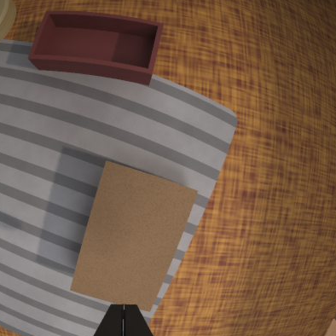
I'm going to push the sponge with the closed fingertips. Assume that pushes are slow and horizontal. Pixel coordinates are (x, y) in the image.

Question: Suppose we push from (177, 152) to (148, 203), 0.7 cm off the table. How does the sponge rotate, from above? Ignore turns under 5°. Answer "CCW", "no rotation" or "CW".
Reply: no rotation
